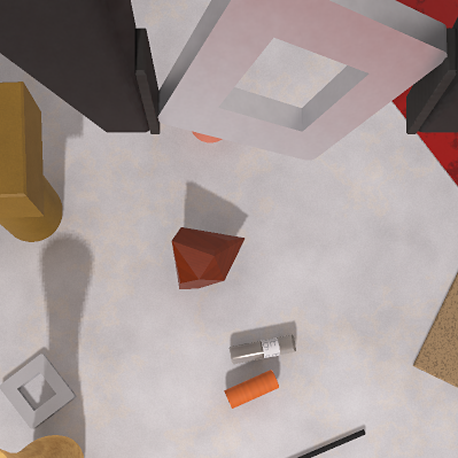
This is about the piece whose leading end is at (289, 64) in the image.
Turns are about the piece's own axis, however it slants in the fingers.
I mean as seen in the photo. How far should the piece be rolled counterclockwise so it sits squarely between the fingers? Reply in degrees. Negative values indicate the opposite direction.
27
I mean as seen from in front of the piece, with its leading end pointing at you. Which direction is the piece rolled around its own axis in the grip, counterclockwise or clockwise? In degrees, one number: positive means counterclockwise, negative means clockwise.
27
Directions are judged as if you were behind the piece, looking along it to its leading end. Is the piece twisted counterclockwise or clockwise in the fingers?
Clockwise
